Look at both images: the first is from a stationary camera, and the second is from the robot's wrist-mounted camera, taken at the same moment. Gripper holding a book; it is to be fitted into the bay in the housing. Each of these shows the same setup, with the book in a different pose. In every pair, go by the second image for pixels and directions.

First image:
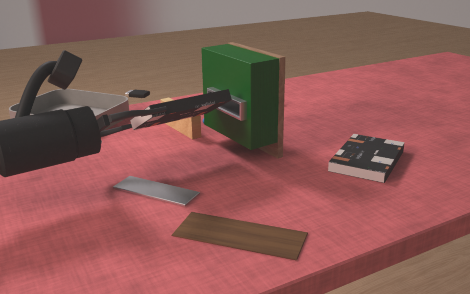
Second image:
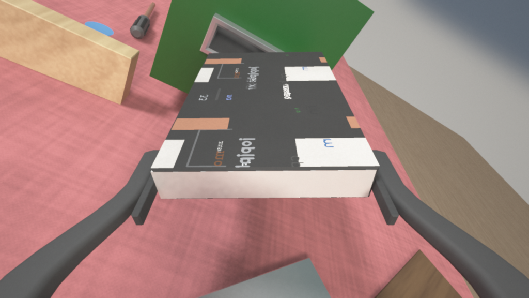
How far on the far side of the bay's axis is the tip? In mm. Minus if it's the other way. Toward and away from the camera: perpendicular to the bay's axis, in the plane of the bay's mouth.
-4
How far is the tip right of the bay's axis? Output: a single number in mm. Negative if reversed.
2
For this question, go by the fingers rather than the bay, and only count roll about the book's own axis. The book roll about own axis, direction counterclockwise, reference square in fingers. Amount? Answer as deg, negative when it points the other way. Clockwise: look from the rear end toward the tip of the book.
1
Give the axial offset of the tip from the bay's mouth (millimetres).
9 mm

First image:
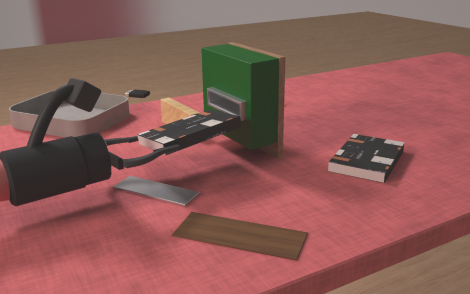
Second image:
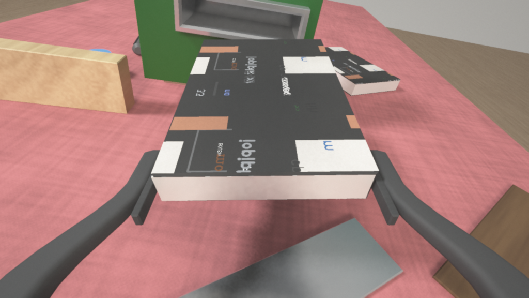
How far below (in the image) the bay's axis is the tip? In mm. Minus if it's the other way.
16
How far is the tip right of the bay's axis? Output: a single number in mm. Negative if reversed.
13
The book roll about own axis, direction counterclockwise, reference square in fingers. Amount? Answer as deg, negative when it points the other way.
0
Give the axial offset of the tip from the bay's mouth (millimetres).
7 mm

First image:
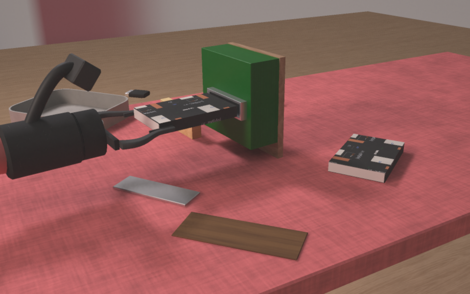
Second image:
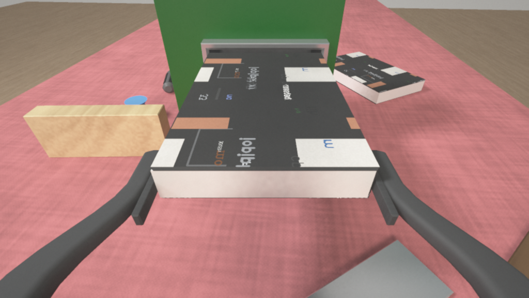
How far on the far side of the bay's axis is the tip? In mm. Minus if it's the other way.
0
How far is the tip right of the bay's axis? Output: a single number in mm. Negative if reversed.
0
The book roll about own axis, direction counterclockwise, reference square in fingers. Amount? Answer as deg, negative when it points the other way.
0
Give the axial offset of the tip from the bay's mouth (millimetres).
2 mm

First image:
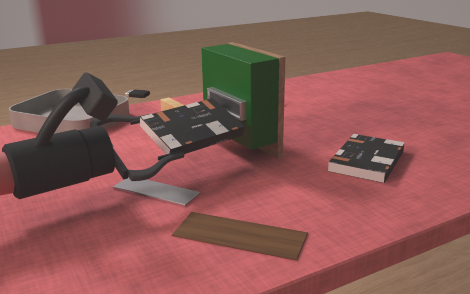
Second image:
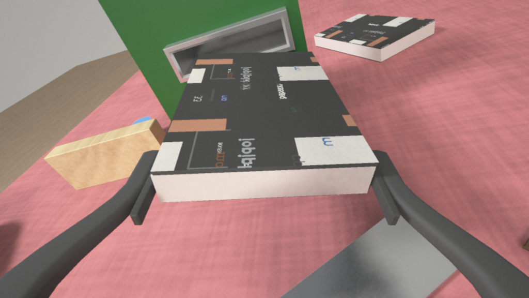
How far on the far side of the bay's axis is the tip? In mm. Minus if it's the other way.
4
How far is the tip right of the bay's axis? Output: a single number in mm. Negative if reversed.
19
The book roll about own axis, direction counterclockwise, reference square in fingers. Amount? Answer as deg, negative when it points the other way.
0
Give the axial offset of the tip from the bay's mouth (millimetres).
2 mm

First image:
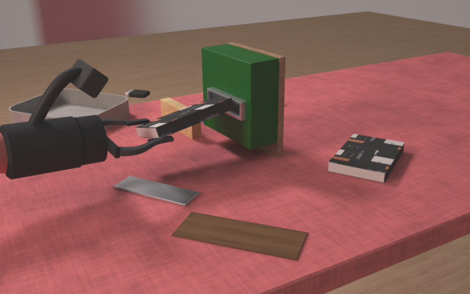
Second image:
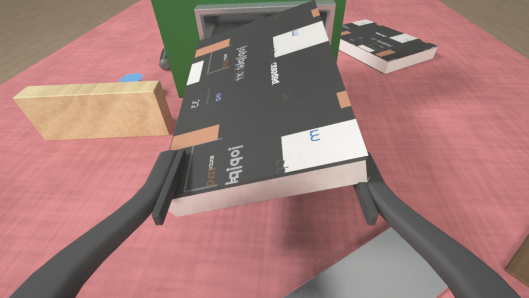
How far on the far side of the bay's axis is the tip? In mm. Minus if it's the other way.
1
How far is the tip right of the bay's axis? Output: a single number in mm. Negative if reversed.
-5
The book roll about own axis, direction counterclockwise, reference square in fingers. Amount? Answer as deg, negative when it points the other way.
19
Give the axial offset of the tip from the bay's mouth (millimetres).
2 mm

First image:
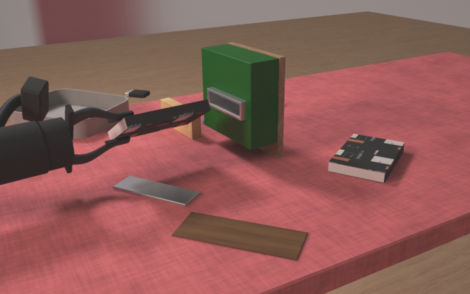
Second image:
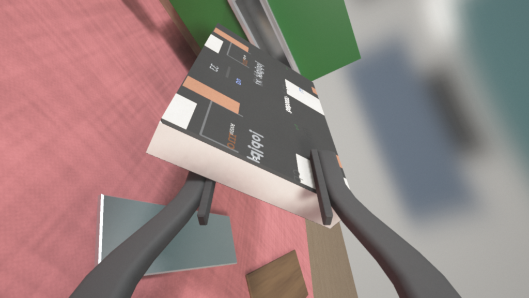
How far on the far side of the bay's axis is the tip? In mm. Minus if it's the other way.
1
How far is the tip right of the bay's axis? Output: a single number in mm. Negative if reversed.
-4
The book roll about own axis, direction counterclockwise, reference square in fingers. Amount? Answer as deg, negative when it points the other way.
-32
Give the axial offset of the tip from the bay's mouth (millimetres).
40 mm
